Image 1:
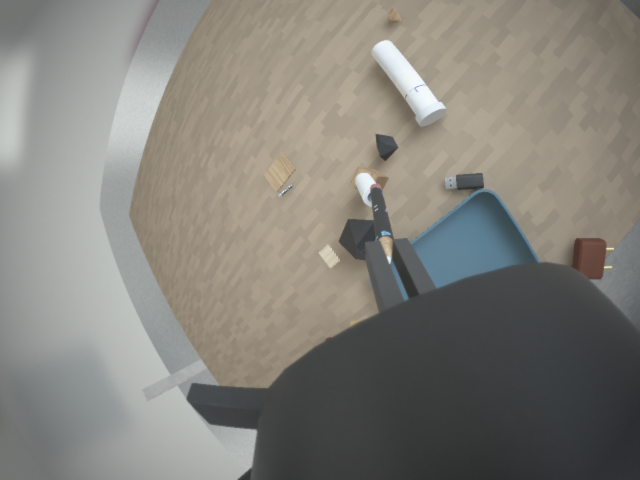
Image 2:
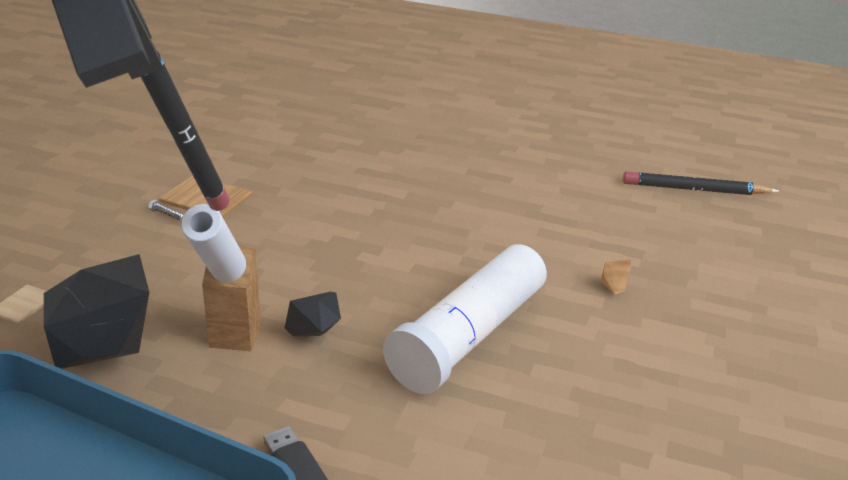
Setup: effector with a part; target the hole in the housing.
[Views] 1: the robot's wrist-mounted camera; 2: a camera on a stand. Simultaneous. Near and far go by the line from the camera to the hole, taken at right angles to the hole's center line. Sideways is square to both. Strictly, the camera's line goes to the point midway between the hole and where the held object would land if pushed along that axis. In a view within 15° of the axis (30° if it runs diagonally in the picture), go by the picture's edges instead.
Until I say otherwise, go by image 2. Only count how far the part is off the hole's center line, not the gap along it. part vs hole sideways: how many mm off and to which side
10.3 mm, right
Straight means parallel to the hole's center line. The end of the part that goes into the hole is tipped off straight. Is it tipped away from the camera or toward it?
toward
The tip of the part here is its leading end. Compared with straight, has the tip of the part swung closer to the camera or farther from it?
closer
